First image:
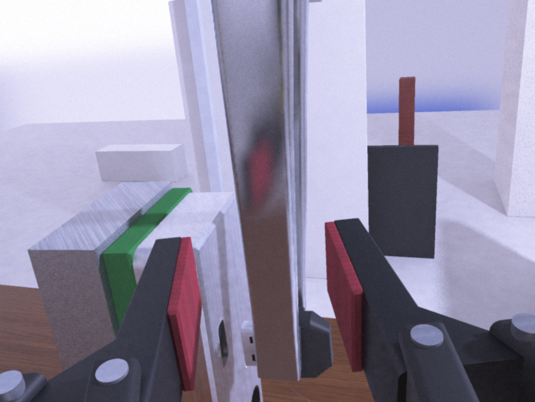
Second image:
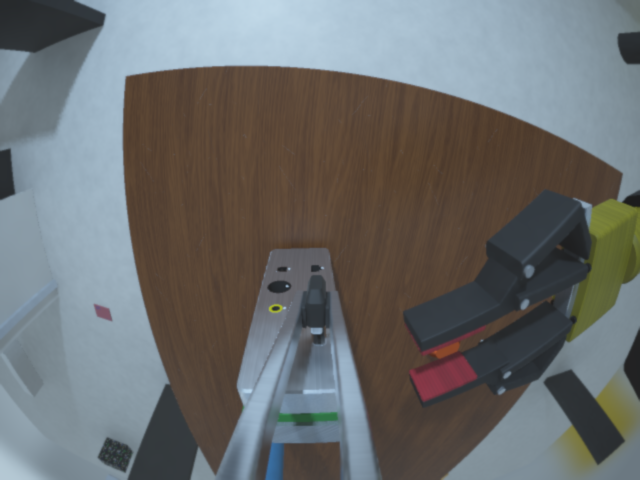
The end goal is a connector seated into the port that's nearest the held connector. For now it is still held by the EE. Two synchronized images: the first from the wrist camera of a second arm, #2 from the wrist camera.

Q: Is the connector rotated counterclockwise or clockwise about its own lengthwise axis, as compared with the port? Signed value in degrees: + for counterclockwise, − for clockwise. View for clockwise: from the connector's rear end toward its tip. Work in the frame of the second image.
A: -5
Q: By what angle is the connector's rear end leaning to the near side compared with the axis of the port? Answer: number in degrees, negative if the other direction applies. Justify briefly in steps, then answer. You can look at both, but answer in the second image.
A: If it were straight, the connector would be seen about 50° from end-on
It's seen about 48° from end-on
Its rear end leans 50 - 48 = 2° to the near side, so its tip points to the far side
So: +2
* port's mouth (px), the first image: (223,342)
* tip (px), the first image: (245,343)
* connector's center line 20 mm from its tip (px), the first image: (299,344)
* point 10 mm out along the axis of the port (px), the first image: (250,343)
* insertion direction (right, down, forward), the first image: [-0.98, 0.02, 0.20]
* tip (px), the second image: (317,324)
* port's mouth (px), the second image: (319,335)
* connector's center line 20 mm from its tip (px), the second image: (316,298)
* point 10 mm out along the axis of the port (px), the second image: (318,322)
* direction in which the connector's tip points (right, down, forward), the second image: [0.01, 0.91, 0.42]
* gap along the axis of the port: 7.8 mm
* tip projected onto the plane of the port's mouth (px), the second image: (317,334)
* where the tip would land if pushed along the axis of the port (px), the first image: (224,342)
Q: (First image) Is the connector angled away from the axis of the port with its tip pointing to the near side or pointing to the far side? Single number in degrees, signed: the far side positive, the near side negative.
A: +1
